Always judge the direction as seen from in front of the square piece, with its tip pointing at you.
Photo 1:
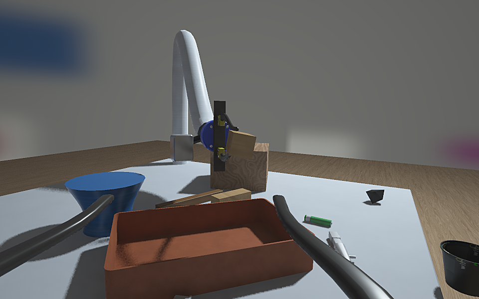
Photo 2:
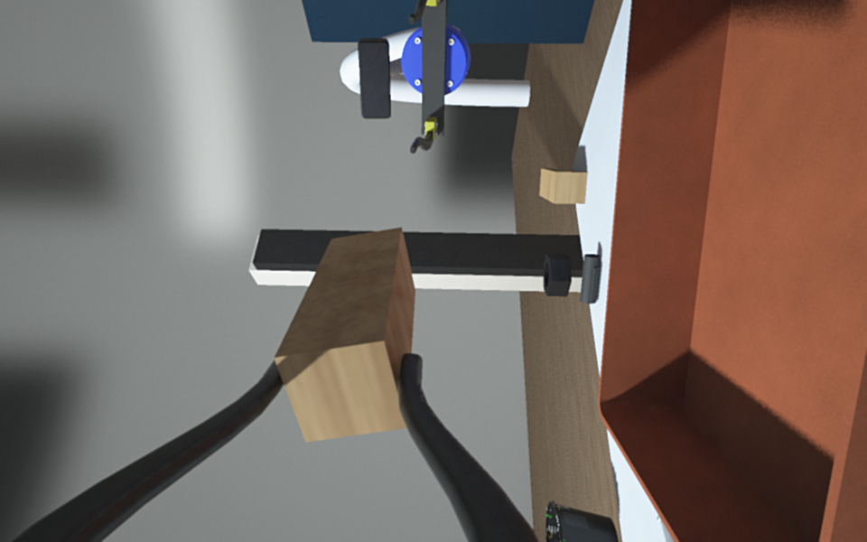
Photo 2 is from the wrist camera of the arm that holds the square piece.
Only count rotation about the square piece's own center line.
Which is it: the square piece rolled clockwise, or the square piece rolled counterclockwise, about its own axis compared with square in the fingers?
Clockwise
